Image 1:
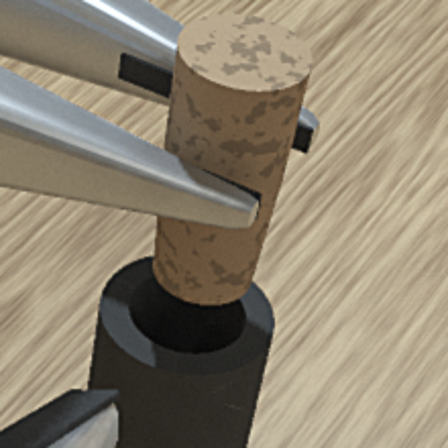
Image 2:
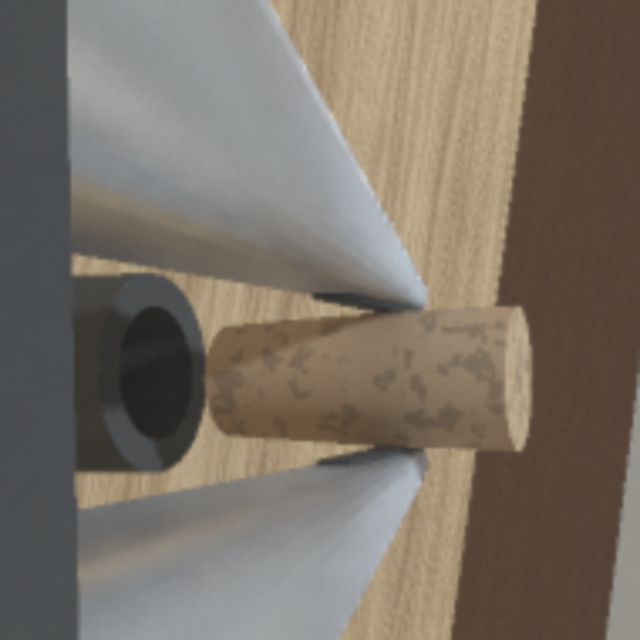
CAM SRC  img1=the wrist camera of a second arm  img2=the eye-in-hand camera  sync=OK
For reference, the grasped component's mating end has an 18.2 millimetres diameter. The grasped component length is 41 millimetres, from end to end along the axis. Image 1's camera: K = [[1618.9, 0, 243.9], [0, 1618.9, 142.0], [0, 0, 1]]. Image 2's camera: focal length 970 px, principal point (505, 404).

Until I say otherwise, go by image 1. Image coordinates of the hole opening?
(187, 311)

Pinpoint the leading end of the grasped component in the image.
(202, 270)

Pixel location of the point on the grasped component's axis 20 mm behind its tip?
(222, 170)

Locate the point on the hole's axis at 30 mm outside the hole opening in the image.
(215, 165)

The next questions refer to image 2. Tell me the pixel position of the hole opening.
(158, 373)

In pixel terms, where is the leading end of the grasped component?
(232, 380)

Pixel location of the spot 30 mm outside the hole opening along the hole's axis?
(358, 371)

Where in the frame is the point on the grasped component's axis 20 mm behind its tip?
(366, 379)

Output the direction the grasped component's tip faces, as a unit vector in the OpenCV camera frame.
[-0.98, 0.00, 0.19]

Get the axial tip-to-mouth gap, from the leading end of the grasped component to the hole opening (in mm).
10.6

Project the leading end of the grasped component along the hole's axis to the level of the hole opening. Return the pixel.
(164, 381)

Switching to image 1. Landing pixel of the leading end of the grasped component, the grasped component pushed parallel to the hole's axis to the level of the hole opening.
(193, 319)

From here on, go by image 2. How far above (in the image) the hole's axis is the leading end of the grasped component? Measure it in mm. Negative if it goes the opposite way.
-1.1

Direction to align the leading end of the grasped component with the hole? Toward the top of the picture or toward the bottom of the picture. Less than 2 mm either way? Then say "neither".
neither

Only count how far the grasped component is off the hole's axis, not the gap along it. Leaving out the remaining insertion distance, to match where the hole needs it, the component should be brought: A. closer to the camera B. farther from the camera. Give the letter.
A

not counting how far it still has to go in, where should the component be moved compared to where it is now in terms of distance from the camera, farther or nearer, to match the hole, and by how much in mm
nearer, 1.6 mm

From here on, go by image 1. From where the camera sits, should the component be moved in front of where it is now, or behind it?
behind
